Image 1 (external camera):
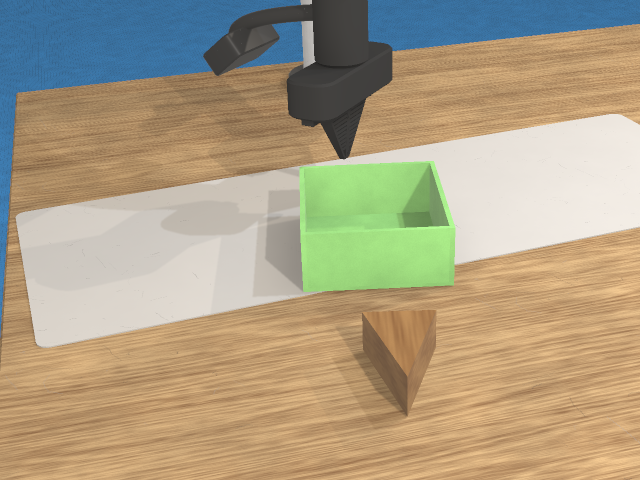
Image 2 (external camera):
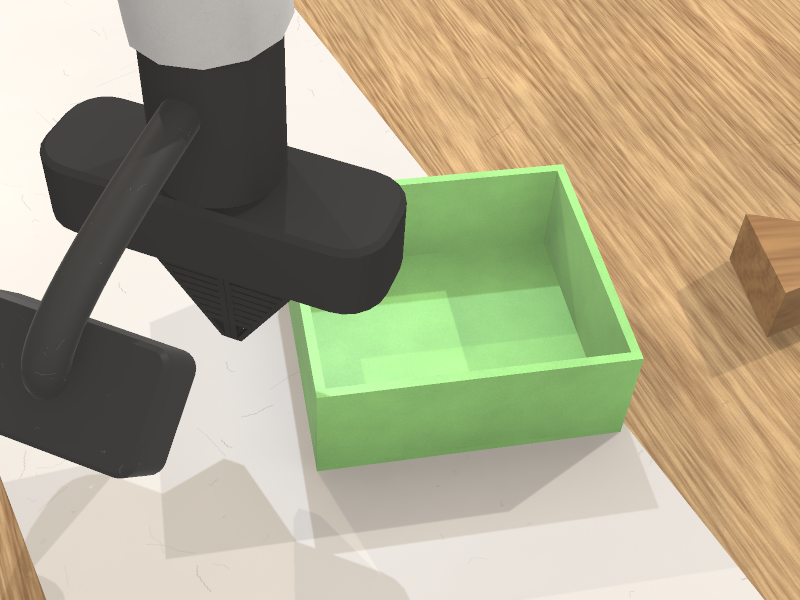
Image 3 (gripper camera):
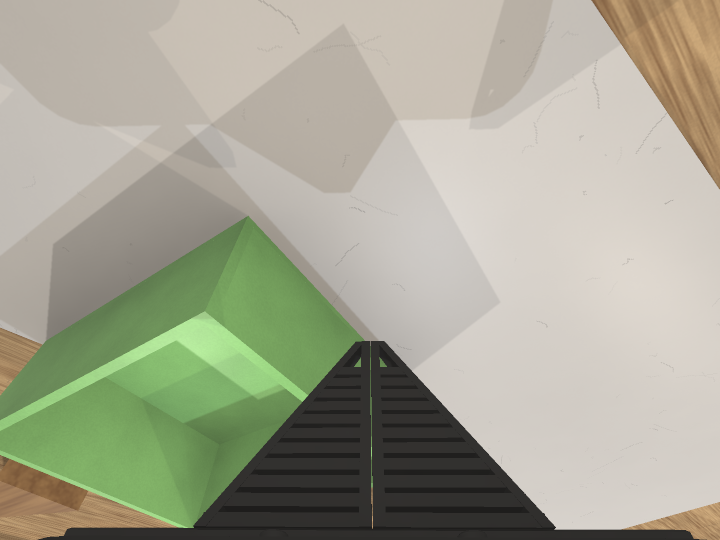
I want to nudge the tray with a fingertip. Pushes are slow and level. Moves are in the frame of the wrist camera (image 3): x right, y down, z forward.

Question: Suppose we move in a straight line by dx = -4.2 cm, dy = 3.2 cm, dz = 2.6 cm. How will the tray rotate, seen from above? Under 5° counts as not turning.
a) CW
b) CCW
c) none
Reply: c

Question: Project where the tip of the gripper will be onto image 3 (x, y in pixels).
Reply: (256, 417)

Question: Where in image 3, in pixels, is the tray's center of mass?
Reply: (220, 391)
